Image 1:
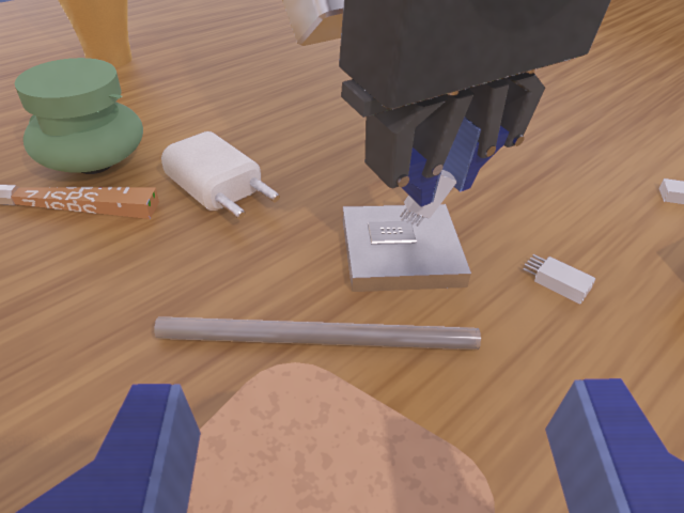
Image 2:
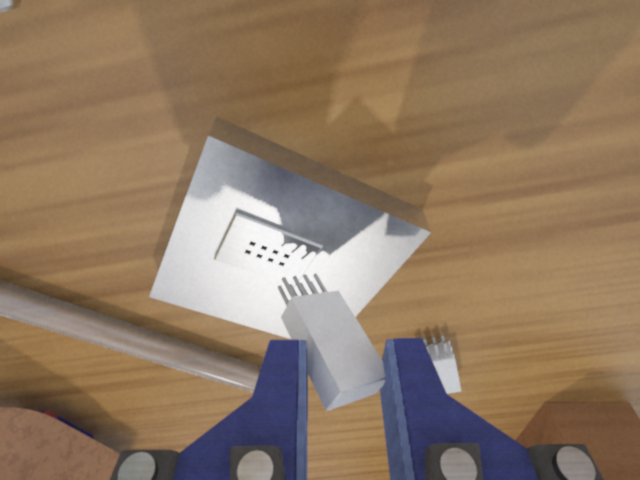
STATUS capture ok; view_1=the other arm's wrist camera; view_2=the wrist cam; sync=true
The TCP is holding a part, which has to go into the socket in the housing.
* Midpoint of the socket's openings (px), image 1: [391, 230]
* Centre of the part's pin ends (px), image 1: [408, 221]
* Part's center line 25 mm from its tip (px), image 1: [442, 174]
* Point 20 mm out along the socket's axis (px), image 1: [396, 192]
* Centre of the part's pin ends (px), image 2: [297, 280]
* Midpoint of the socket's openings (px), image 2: [267, 254]
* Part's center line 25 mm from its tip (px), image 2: [357, 390]
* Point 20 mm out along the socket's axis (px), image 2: [257, 333]
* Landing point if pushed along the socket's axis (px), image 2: [297, 264]
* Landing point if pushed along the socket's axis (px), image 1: [407, 230]
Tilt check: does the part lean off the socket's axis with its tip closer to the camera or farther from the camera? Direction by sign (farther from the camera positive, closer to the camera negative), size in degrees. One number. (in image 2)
-6.8
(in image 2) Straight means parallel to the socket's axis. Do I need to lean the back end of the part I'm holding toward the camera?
Yes.
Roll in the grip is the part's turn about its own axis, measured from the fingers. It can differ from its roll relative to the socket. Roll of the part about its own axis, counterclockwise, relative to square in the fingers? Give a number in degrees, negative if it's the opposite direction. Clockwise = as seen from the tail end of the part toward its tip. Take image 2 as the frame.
-25.3
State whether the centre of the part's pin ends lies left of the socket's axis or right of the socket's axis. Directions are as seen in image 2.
Right
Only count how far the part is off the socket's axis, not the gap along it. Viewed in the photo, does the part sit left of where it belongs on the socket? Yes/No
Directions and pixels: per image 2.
No
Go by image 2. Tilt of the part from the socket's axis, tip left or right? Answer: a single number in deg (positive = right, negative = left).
-26.6
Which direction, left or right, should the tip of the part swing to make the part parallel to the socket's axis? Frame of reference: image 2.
Right
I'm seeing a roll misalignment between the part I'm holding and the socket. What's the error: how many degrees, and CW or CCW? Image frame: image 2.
4.4° CCW
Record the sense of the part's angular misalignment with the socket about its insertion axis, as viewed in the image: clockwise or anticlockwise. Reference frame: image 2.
anticlockwise
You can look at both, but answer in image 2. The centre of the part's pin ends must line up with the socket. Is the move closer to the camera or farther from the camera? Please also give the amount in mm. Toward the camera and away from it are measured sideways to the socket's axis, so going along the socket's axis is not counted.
Closer, 2 mm
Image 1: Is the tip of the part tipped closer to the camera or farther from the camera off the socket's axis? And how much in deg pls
Closer, 10.6 degrees
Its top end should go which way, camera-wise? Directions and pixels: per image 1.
Toward the camera.
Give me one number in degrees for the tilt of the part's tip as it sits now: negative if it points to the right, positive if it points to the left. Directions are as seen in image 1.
+25.4°
